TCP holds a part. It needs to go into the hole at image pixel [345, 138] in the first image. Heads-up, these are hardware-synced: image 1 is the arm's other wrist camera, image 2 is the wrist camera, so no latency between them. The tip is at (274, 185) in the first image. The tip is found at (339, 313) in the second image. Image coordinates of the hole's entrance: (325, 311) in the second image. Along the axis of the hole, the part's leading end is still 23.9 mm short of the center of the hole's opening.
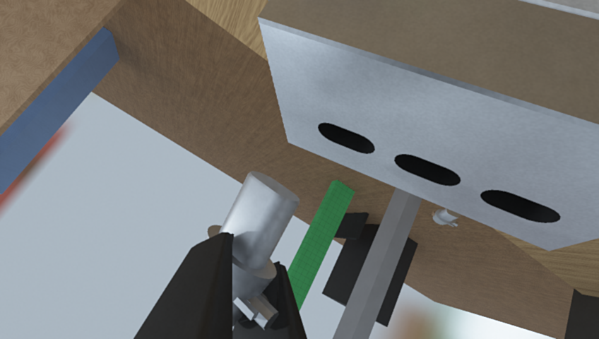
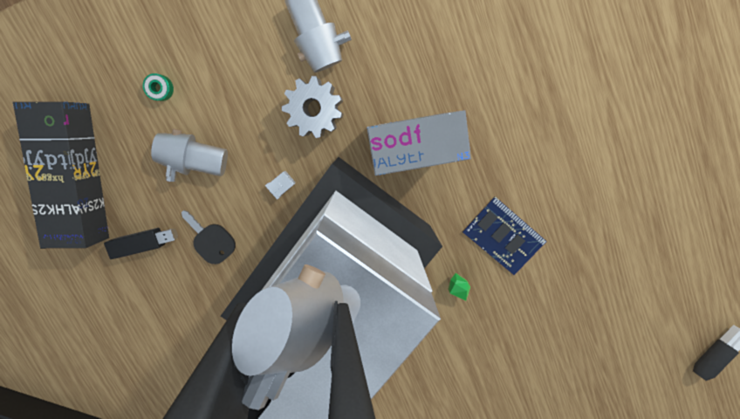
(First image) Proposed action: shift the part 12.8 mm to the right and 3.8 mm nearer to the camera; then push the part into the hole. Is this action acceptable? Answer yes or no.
No. Tilt the part's back end 28° nearer to the camera, pivoting on its tip. Twist it 14° clockwise, as seen from its back end. Then make that move, and slide it straight in.

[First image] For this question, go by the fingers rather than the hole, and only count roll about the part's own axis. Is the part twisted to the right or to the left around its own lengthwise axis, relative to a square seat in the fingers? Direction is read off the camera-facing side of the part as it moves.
right

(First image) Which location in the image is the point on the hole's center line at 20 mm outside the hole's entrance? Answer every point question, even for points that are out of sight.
(318, 191)

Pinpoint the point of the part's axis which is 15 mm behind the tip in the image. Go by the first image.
(253, 226)

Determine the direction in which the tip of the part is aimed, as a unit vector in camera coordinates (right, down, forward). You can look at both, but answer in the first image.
[0.46, -0.87, -0.16]

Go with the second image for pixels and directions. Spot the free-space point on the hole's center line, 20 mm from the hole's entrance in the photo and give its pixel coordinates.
(319, 338)

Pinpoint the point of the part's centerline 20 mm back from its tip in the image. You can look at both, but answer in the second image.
(314, 319)

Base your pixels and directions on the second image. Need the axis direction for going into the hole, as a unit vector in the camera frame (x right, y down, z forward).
[0.00, -0.21, 0.98]

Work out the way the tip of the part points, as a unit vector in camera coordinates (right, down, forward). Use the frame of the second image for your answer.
[0.30, 0.17, 0.94]

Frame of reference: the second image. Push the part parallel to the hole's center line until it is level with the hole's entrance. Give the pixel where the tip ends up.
(344, 285)

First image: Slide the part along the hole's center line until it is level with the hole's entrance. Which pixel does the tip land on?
(308, 125)

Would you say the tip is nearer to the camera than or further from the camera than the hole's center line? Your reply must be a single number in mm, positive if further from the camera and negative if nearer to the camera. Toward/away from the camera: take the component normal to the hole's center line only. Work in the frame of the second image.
-12.3
